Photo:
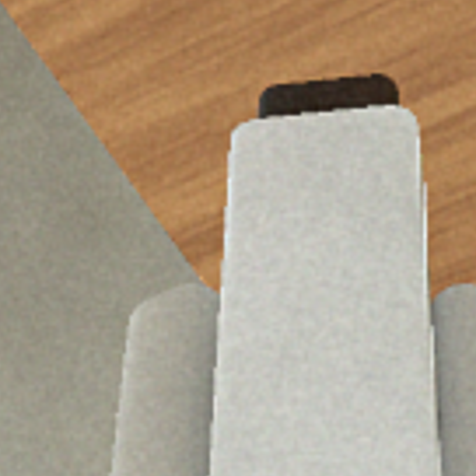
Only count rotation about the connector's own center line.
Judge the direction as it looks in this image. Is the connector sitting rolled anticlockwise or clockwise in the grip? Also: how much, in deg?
7° anticlockwise

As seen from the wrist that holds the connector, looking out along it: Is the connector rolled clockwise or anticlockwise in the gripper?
Anticlockwise

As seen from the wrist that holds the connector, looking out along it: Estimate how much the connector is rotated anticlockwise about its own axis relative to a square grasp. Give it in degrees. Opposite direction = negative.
+7
